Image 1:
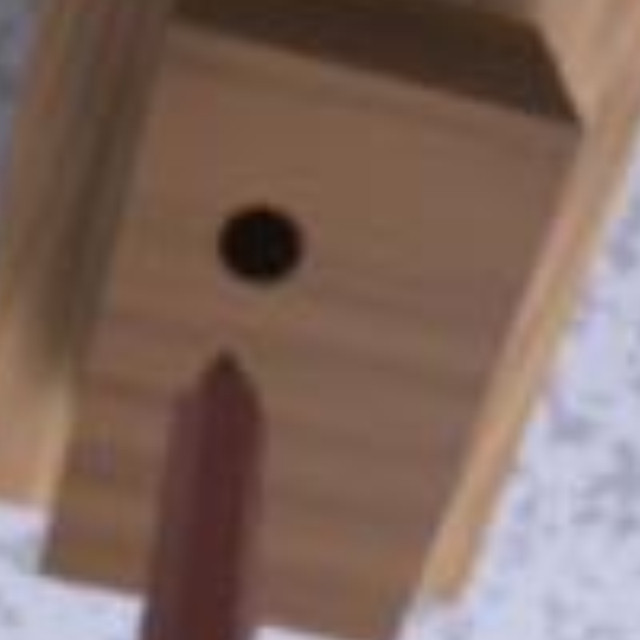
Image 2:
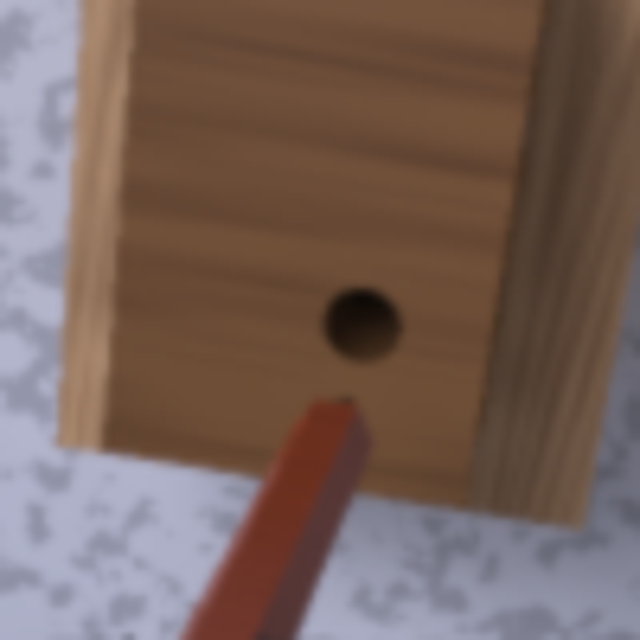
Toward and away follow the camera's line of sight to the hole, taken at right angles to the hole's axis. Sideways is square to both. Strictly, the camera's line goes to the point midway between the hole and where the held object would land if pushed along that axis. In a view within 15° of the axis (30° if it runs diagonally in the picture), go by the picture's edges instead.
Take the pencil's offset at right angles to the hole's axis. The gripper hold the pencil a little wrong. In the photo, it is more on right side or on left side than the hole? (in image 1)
Left side
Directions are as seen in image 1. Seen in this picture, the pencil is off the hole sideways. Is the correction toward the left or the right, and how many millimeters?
Toward the right, 3.1 mm
